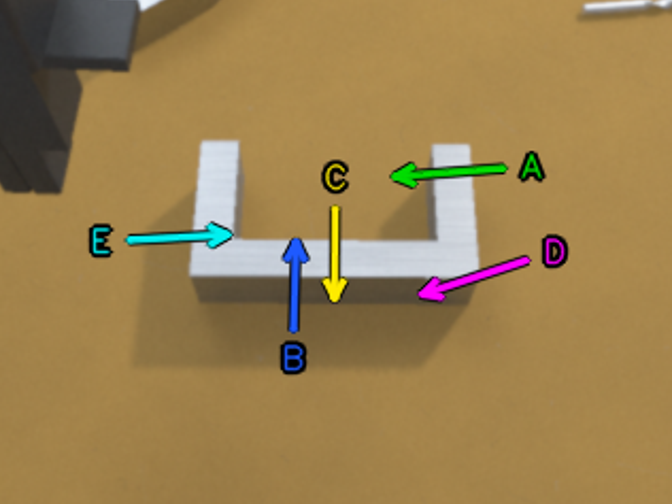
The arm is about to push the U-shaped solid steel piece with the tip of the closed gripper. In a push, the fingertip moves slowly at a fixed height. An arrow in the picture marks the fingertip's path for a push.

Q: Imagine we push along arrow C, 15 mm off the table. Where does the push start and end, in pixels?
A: From (335, 208) to (334, 298)

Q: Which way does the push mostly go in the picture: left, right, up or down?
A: down

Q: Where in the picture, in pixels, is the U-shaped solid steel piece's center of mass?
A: (335, 242)

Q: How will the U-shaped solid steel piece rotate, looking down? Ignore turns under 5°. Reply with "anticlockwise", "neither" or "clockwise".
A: neither
